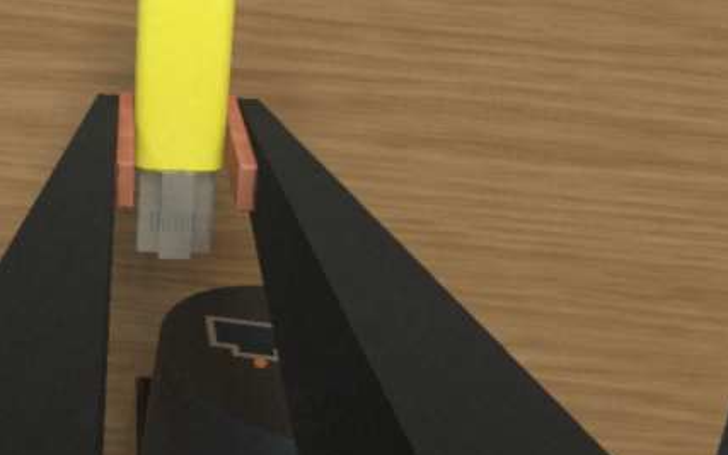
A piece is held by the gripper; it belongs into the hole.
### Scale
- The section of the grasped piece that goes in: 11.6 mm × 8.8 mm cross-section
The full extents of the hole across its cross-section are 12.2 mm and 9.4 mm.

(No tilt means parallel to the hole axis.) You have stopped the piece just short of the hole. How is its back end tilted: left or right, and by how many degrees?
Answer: Left, 5°
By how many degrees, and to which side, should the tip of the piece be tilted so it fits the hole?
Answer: 5° to the left
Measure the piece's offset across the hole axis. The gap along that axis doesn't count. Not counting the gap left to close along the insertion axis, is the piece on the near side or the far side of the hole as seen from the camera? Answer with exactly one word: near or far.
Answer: far
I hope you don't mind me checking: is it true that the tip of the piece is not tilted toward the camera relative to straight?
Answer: Yes
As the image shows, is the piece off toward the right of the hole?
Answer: No
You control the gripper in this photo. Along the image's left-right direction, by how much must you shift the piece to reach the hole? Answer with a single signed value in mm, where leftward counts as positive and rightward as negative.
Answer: -15.1 mm
